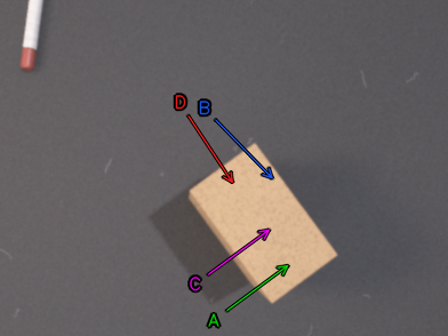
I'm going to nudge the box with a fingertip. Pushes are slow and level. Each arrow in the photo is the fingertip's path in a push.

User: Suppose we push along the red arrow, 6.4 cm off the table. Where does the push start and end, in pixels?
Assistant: From [188, 115] to [232, 182]

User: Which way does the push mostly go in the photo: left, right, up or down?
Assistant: down

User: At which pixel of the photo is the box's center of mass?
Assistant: [252, 222]

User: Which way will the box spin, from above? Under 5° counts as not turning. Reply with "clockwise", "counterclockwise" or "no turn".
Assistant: no turn
